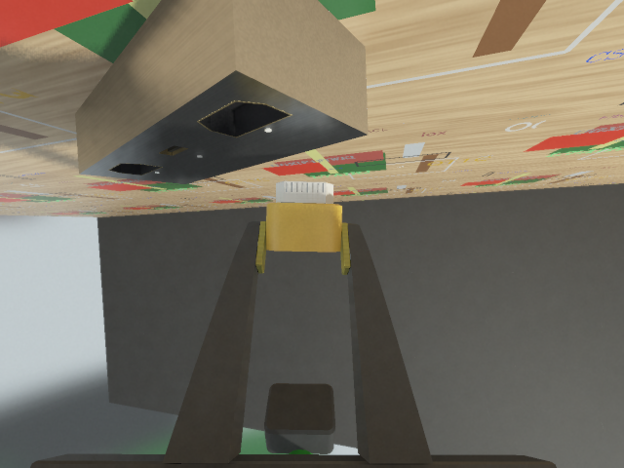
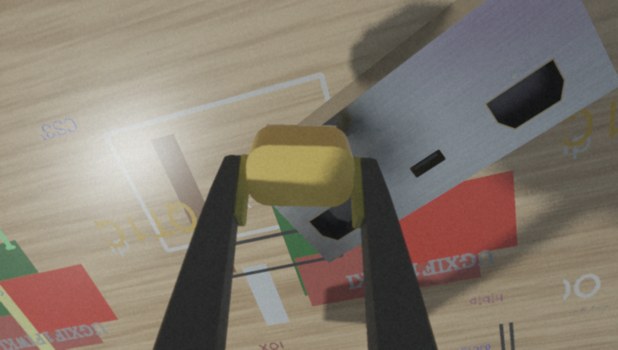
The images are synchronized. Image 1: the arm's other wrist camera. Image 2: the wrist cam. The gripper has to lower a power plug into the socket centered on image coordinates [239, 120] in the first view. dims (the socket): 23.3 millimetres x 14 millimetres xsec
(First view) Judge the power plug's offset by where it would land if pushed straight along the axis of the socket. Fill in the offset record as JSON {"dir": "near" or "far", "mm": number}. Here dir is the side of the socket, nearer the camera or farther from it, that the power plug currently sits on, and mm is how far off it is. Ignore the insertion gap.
{"dir": "far", "mm": 34.2}

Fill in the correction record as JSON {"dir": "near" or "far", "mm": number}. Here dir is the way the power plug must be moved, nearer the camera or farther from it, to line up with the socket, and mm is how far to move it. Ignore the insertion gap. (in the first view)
{"dir": "near", "mm": 34.2}

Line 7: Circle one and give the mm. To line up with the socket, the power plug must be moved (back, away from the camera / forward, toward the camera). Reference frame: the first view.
Forward, toward the camera, 34.2 mm

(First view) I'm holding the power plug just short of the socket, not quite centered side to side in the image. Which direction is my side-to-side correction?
Leftward.

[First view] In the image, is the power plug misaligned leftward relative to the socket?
No

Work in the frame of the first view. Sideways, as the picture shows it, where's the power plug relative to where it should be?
Too far right

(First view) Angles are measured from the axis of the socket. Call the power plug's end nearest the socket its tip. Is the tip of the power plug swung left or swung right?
It's swung right.

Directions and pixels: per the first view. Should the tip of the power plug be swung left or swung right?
It should be swung left.
